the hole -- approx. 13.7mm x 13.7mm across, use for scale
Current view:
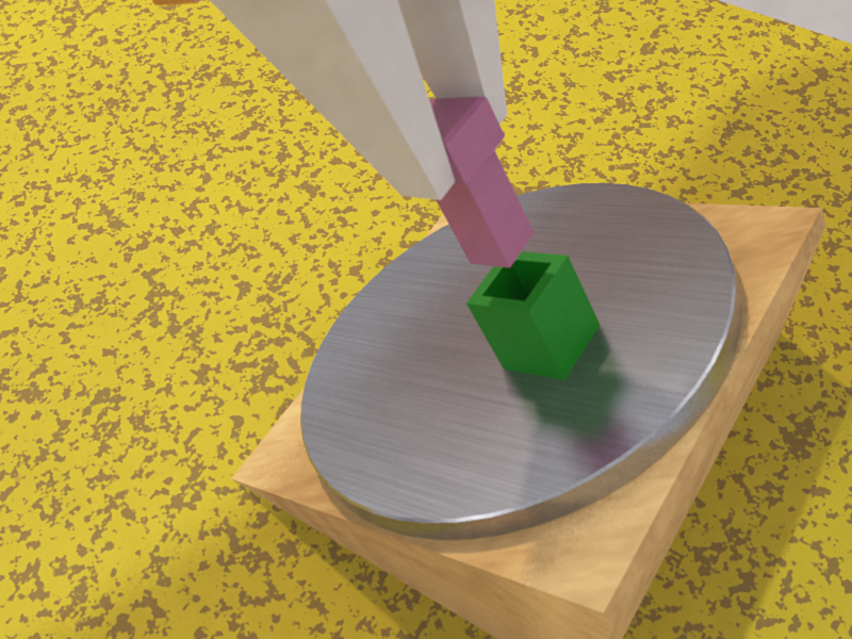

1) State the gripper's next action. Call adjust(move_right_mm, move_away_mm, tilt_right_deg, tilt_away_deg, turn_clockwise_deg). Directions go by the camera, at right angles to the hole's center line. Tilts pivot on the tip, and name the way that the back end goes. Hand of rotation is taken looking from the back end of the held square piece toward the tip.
adjust(-0.4, -0.2, 0, 0, 0)
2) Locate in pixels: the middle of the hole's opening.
[516, 279]
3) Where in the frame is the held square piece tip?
[503, 250]
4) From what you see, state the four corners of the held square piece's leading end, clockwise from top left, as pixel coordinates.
[497, 235], [531, 237], [509, 267], [475, 264]
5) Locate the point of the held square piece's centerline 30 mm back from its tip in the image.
[453, 153]
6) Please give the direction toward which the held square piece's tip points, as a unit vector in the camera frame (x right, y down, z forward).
[0.42, 0.70, 0.57]
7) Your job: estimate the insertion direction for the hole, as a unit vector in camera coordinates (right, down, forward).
[0.42, 0.70, 0.57]
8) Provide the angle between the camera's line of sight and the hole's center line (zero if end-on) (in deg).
54 degrees
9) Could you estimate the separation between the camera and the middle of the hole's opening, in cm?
25.3 cm
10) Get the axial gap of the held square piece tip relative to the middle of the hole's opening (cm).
0.93 cm
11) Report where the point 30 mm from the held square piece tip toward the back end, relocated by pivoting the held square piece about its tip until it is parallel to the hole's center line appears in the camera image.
[453, 153]
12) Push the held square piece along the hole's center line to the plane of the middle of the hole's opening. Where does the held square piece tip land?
[517, 278]
